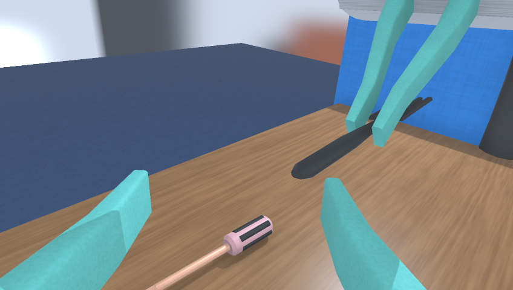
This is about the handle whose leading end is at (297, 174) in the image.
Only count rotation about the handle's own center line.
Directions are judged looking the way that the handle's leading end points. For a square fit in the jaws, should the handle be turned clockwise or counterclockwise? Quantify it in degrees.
Counterclockwise, 15.9°
